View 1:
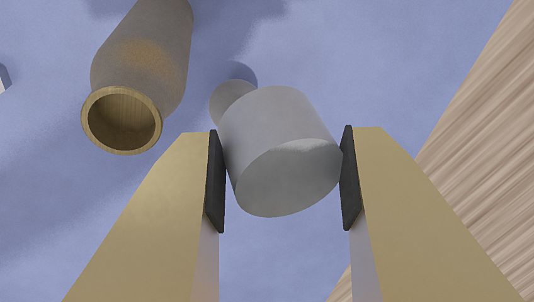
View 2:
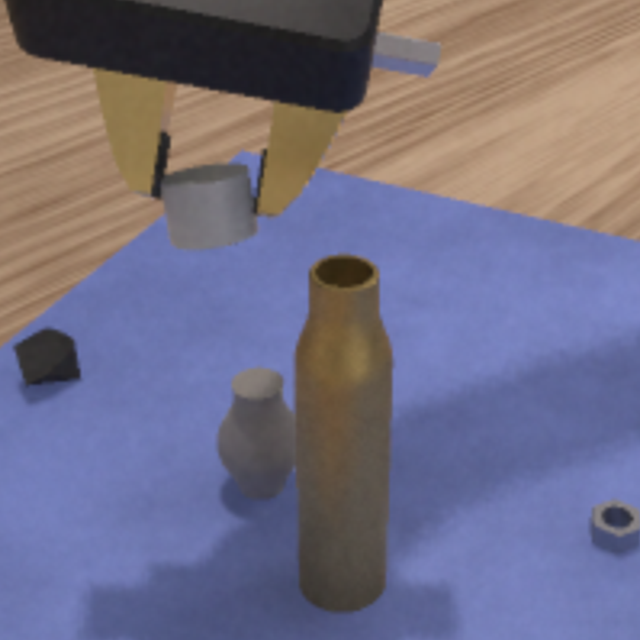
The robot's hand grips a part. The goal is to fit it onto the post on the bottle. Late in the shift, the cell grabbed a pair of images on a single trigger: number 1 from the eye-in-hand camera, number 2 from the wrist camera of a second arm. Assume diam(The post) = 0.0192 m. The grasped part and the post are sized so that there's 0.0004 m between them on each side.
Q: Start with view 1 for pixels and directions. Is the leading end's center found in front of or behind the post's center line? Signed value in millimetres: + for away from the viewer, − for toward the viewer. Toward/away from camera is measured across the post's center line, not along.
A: -7

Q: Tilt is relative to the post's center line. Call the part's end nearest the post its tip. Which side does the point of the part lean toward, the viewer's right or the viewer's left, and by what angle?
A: The viewer's left, 12°

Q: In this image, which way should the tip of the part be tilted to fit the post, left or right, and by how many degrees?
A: Right, 12 degrees

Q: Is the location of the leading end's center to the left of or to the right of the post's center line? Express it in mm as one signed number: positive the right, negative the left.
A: 34

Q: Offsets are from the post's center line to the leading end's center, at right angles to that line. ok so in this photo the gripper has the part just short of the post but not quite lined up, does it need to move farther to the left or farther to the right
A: farther to the left

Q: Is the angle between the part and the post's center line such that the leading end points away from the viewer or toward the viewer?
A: Toward

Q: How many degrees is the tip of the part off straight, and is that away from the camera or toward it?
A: 12°, toward the camera
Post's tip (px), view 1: x=122, y=123
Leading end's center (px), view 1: x=266, y=127
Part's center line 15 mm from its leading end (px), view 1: x=288, y=174
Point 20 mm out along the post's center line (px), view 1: x=103, y=169
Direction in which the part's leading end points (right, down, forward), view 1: [-0.29, -0.69, 0.66]
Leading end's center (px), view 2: x=215, y=236
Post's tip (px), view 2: x=344, y=271
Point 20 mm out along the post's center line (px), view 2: x=344, y=206
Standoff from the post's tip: 10 mm
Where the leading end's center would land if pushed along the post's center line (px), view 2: x=217, y=267
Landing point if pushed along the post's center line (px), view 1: x=261, y=109

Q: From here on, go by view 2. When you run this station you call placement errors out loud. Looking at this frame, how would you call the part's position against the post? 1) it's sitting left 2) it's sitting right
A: 1

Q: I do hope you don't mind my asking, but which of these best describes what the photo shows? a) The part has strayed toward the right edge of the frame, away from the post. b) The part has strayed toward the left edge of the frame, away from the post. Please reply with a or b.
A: b
